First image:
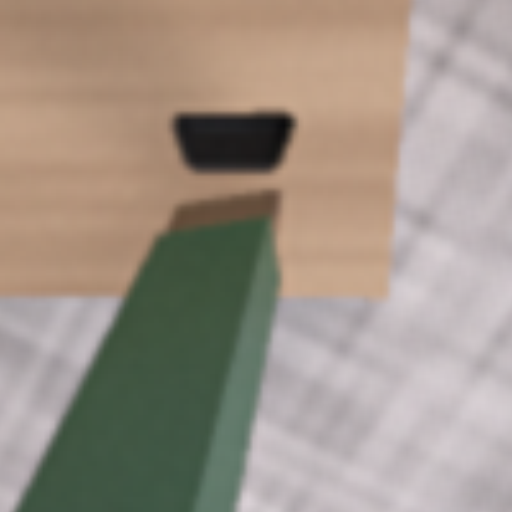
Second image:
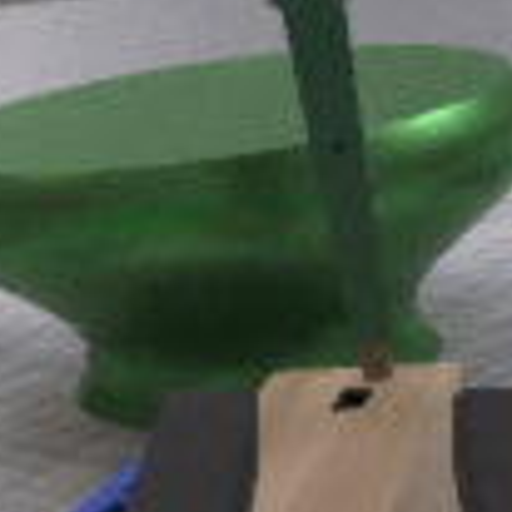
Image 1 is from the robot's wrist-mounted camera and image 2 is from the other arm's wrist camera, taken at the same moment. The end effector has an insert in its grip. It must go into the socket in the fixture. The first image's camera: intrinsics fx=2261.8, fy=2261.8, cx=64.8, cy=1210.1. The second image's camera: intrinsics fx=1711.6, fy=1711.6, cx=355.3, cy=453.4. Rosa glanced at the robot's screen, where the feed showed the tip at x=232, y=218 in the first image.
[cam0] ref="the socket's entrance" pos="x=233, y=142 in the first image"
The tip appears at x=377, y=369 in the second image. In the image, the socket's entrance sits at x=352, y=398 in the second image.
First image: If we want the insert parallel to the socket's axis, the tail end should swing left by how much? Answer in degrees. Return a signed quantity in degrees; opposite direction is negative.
-8

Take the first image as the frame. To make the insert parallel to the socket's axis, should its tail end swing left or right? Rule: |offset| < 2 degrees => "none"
right

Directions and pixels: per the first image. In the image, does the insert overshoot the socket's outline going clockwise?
No.

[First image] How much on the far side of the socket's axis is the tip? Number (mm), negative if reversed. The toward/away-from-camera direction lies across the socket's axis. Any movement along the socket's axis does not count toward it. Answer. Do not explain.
3.5
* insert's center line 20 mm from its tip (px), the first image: x=180, y=370
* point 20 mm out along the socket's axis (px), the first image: x=226, y=292
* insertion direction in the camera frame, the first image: [0.07, -0.77, 0.63]
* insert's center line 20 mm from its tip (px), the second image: x=350, y=215
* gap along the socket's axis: 3.6 mm
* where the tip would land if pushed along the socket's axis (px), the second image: x=381, y=397
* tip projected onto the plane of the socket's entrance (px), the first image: x=233, y=193
